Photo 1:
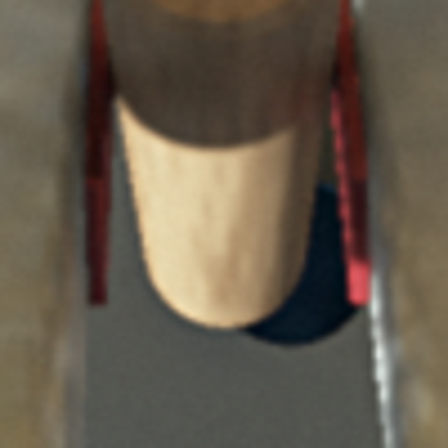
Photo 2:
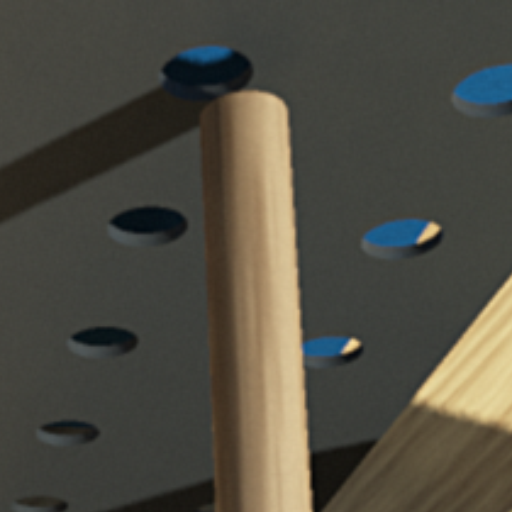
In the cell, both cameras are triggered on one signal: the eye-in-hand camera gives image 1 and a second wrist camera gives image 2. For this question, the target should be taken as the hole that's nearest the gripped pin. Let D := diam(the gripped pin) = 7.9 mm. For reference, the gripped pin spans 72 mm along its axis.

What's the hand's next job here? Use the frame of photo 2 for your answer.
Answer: Move the gripped pin 3.1 mm left and 0.8 mm closer to the camera. Then guide it straight in.
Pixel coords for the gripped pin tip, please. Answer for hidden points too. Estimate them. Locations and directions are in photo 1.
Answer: (225, 245)
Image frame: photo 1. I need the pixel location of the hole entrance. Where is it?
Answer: (289, 259)
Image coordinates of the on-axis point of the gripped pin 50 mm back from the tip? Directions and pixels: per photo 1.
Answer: (221, 50)
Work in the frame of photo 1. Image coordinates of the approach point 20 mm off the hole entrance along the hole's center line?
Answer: (294, 200)
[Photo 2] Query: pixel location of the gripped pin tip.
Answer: (242, 111)
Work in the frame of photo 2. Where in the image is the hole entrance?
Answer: (206, 74)
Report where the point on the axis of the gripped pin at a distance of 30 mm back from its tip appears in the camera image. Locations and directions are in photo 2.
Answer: (258, 414)
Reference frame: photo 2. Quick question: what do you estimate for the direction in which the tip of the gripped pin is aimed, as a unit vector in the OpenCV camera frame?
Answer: [0.00, -0.95, 0.31]
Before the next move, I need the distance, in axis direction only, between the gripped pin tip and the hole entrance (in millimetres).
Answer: 3.8 mm
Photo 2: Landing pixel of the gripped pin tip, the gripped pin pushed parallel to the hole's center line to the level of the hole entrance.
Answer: (240, 76)
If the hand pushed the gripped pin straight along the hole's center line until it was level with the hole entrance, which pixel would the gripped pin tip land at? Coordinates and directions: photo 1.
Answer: (225, 255)
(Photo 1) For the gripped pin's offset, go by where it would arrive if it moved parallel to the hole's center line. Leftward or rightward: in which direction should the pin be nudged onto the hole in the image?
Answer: Rightward
